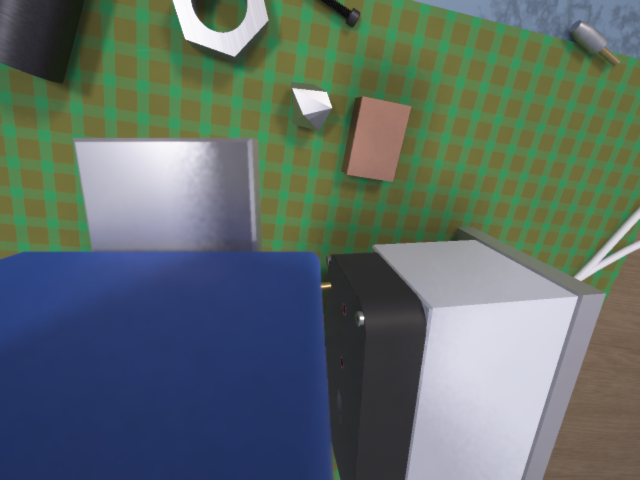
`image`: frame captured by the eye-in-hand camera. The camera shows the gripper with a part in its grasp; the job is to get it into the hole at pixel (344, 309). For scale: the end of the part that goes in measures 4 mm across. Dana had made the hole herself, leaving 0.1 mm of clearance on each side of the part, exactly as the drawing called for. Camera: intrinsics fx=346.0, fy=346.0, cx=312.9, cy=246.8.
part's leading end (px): (331, 285)
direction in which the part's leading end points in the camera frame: [0.96, -0.07, 0.28]
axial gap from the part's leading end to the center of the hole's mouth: 6.0 mm
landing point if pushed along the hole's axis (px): (343, 285)
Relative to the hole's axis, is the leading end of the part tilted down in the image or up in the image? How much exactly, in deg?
Unclear from this view: probably between 20° up and 9° down. I'd look again from closer, or from another side.
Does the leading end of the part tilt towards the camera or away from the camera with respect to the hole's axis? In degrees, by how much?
Hard to tell from this view: somewhere between 19° towards and 11° away. A closer look or another angle would help.
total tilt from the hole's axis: 7°
